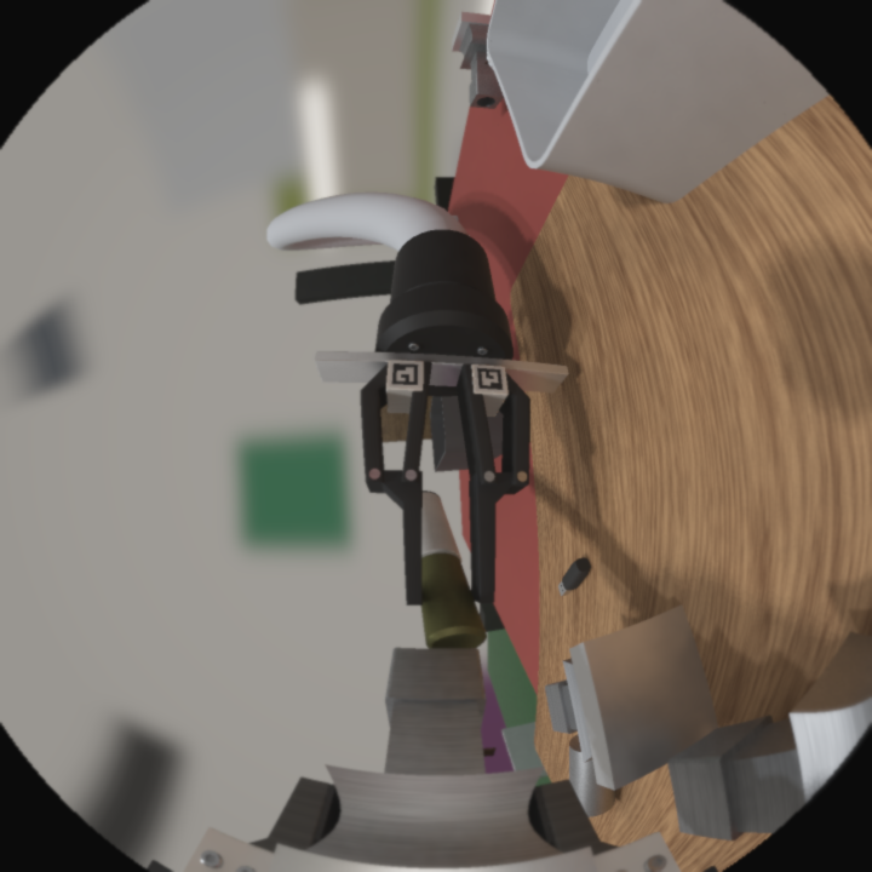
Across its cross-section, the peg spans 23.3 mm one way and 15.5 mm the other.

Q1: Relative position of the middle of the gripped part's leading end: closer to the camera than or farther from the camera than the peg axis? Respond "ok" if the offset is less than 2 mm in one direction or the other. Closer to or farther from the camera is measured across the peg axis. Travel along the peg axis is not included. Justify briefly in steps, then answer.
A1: Leading end at x=435, y=667, peg at x=457, y=644
Gap along the axis ≈ 3.1 mm
Pushed straight on, it lands at x=435, y=662
Its miss has a component of 13.6 px farther from the camera
Scale that way ≈ 1.61 px/mm
Offset = 13.6 / 1.61 = 8.4 mm
=> farther
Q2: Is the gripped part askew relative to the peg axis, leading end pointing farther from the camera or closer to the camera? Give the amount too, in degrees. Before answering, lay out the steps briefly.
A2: If it were straight, the gripped part would be seen about 52° from end-on
It's seen about 50° from end-on
Its rear end leans 52 - 50 = 2° closer to the camera, so its leading end points farther from the camera
=> farther, 2°
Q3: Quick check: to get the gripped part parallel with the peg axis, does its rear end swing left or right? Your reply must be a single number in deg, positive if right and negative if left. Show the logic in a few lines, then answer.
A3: Leading end at x=435, y=667
50 mm back along its center line: x=434, y=785
If it were straight, that would be at x=456, y=785
The difference has a component of 21.2 px left
At about 3.65 px/mm, that's 21.2 / 3.65 = 5.8 mm
Its rear end leans asin(5.8 / 50) = 7° that way, so its leading end points right
=> 7
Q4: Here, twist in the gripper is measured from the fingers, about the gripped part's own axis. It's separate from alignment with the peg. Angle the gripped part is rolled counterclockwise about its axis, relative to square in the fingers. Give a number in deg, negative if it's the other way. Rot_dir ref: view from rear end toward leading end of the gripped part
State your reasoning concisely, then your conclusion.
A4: Across its leading end, its midline runs from x=394, y=666 to x=477, y=667
Square in the fingers, that would run from x=394, y=666 to x=477, y=667
So it's rolled about 0°
=> 0
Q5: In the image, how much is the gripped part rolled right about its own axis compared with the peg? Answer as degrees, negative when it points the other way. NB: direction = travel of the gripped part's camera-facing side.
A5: 0
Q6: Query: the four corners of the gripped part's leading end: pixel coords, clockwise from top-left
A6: x=392, y=646, x=479, y=647, x=474, y=684, x=396, y=683
